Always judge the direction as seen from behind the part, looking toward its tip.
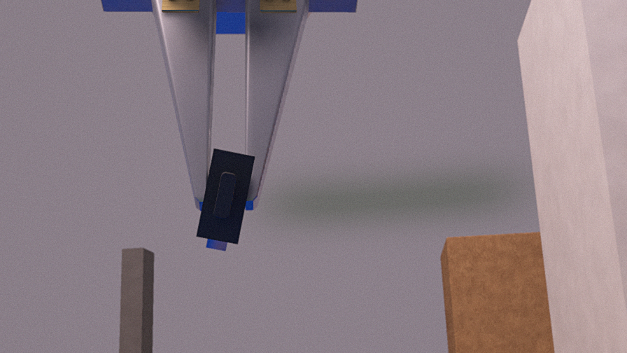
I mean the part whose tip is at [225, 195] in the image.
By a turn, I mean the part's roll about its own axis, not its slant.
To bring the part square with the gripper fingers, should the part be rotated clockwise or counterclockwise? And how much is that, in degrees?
Clockwise, 12 degrees
